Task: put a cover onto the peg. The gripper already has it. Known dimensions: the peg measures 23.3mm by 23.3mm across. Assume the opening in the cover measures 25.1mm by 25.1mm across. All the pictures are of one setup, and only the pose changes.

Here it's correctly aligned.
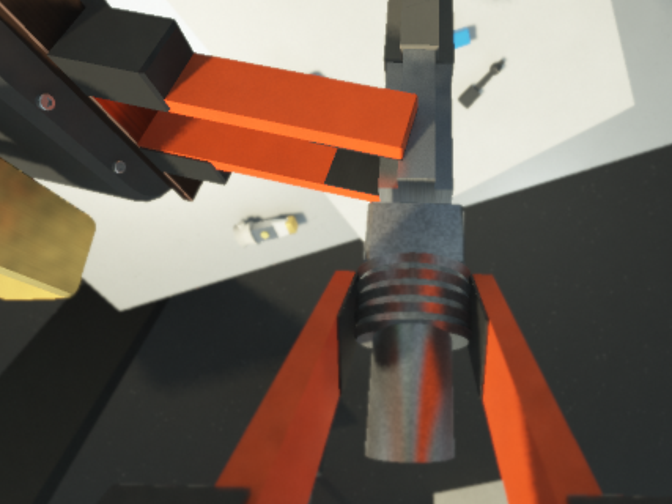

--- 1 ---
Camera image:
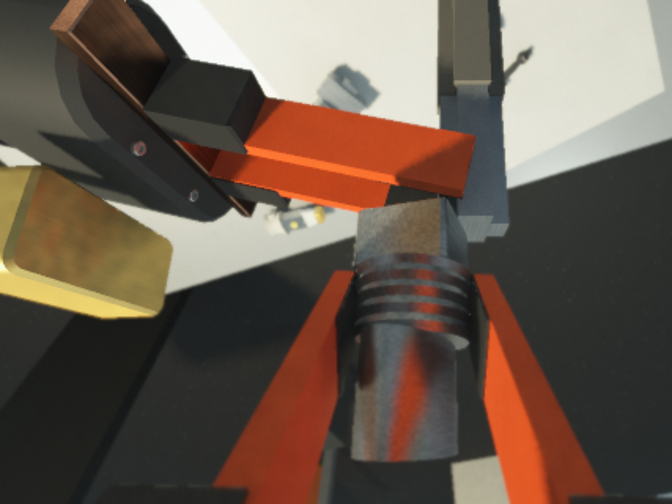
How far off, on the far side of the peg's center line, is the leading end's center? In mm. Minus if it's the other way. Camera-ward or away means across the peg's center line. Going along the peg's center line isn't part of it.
-15
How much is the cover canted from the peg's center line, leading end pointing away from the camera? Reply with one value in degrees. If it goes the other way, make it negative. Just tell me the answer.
3

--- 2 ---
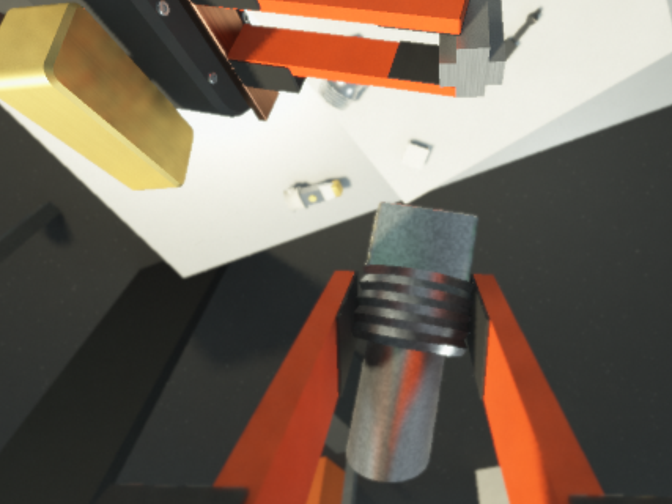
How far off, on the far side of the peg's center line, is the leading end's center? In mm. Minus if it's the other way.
-5
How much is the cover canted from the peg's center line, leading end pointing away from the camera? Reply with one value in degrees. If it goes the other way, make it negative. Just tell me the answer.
-9
